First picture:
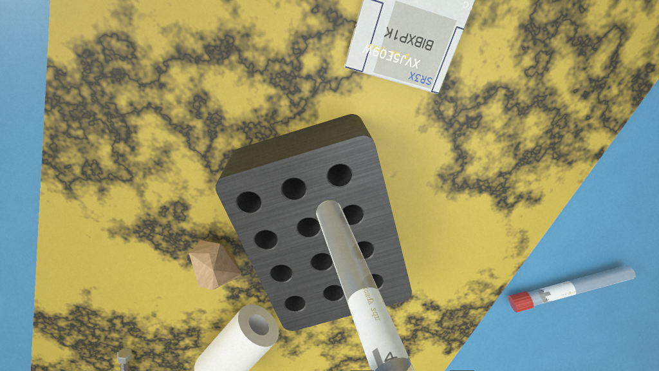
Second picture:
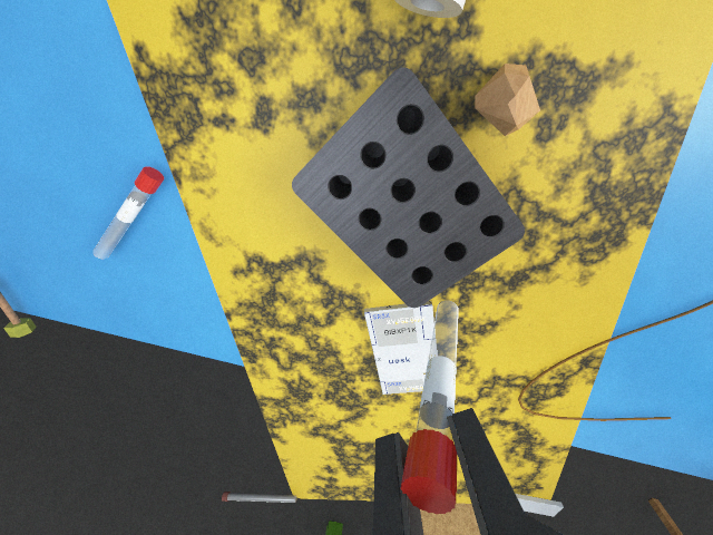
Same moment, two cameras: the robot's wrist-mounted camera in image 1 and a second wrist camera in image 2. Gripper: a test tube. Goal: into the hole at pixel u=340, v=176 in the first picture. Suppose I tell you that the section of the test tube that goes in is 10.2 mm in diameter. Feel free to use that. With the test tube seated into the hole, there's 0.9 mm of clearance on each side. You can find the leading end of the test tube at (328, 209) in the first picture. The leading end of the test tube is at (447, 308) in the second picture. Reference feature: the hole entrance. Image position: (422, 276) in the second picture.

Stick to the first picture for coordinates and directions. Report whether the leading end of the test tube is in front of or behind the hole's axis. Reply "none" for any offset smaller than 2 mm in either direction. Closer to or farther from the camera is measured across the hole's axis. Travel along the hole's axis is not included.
in front

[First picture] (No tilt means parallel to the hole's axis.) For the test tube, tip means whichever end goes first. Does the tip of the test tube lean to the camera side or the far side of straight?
It leans to the camera side, by 12°.

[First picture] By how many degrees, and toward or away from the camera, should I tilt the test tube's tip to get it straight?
12 degrees, away from the camera.
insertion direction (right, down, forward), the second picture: [0.07, -0.46, 0.88]
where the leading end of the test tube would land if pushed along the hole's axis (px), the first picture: (323, 173)
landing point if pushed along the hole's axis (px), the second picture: (436, 273)

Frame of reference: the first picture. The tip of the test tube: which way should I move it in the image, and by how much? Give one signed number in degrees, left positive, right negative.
-9°
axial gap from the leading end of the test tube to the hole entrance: 36.3 mm
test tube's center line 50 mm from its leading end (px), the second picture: (440, 379)
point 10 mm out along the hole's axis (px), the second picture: (424, 284)
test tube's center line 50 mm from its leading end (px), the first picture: (371, 316)
